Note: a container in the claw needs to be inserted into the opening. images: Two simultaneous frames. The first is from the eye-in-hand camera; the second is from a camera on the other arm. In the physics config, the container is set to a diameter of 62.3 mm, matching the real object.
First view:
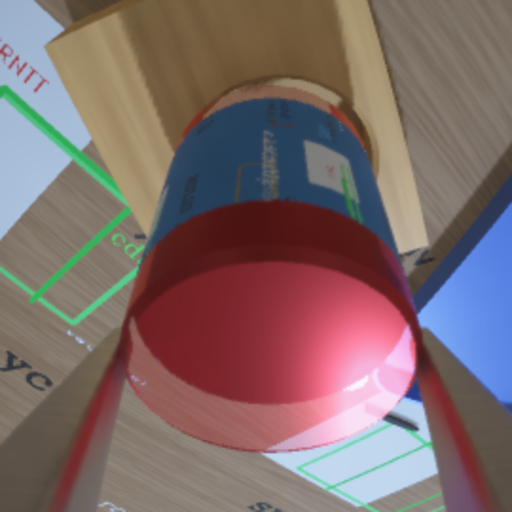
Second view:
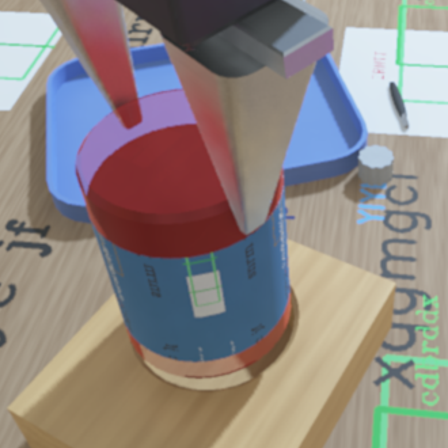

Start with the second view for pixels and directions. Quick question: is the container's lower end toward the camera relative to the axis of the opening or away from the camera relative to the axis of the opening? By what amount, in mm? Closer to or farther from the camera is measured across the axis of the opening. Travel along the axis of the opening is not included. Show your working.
The second view: leading end at (209,309), opening at (214,316)
The first view: leading end at (270,175), opening at (281,168)
Let g be the gap along the axis, d the offset away from the second view's camera, and s the offset to the right in the second view
s ≈ -1.5 mm
In the second view it looks 2.8 mm out along the axis: 0.6 g + 0.8 d = 2.8
In the first view it looks -3.5 mm across the axis (right is positive): 0.86 d - 0.5 s = -3.5
Solving: g = 11.3 mm, d = -4.9 mm
So: Toward, 4.9 mm
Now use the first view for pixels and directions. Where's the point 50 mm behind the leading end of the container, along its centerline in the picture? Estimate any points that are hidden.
(270,275)
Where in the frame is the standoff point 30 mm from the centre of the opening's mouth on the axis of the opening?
(283,217)
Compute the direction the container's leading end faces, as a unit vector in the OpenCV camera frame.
[0.00, -0.58, 0.81]
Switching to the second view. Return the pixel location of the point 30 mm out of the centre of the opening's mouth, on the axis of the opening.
(205,267)
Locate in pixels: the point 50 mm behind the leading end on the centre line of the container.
(192,218)
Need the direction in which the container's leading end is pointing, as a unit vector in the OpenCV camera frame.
[0.02, 0.72, 0.69]
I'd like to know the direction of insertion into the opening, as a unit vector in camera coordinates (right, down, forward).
[0.02, 0.72, 0.69]
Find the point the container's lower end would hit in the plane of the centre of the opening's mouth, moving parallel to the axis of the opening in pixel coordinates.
(212,326)
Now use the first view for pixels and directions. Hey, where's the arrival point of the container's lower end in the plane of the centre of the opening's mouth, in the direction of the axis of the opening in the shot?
(270,159)
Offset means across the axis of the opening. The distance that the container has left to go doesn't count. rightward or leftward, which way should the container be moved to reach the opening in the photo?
rightward
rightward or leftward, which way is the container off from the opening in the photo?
leftward
